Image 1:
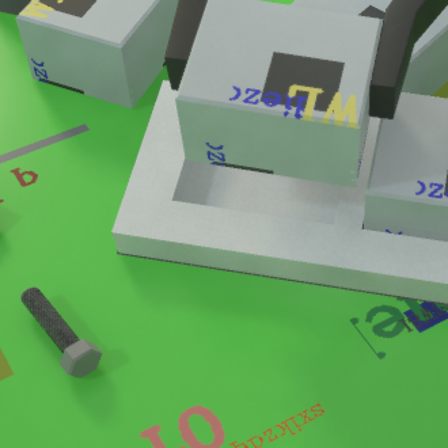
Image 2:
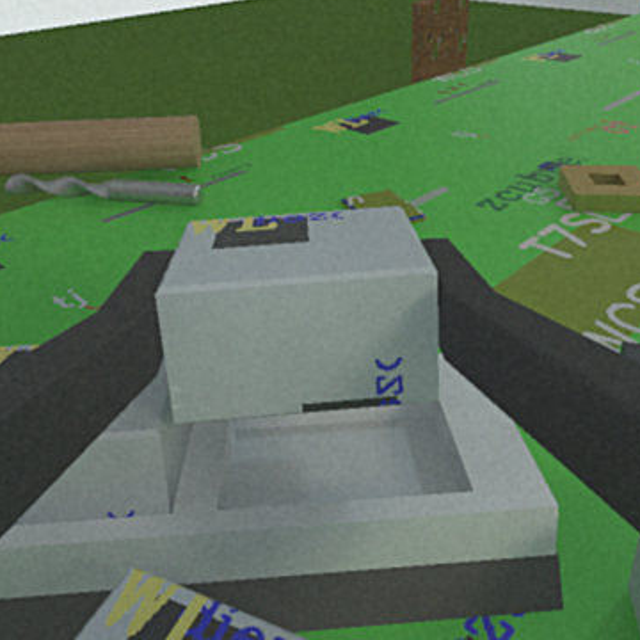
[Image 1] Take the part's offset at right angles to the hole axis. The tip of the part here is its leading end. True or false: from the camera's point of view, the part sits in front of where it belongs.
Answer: True
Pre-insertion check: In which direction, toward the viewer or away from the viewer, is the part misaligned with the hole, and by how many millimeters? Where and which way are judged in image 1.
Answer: Toward the viewer, 2 mm
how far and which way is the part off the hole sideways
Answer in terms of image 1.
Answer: 6 mm right
